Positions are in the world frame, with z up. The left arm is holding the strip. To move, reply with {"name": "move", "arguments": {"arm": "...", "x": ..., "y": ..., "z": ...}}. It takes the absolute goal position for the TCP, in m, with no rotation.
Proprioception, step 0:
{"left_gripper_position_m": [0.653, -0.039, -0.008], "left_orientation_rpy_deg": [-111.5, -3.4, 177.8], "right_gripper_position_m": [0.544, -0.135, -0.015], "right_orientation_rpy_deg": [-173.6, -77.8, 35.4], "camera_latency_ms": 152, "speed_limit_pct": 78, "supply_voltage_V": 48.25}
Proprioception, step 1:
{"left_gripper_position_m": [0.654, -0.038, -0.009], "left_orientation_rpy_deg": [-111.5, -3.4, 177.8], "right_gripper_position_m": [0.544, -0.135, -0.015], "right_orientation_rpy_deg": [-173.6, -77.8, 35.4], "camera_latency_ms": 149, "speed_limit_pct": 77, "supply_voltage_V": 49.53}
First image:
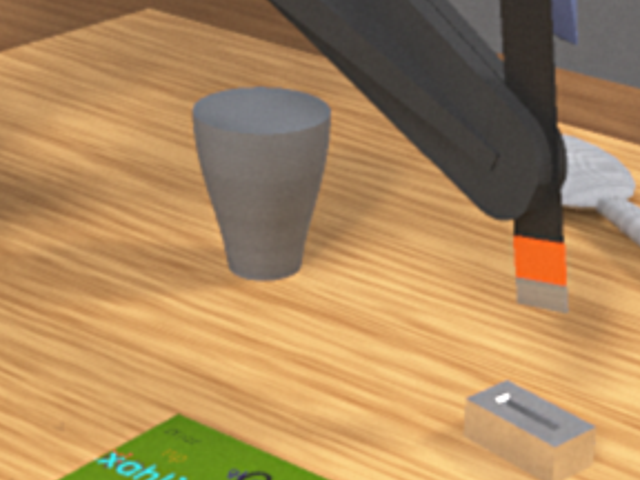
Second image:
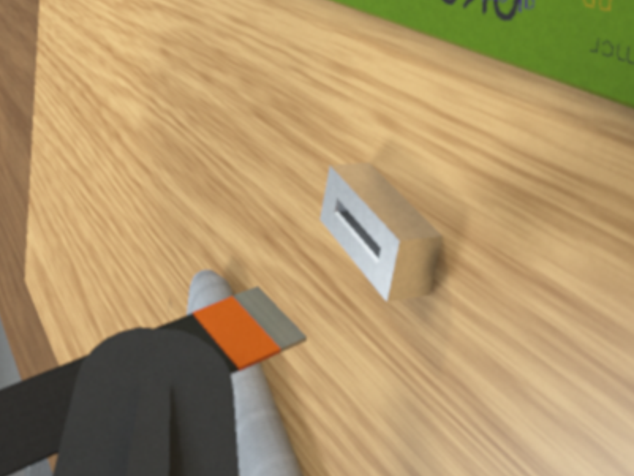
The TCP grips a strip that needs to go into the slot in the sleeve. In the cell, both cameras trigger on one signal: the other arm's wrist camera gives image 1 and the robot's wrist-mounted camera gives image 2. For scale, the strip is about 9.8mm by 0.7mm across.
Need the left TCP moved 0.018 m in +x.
{"name": "move", "arguments": {"arm": "left", "x": 0.672, "y": -0.038, "z": -0.009}}
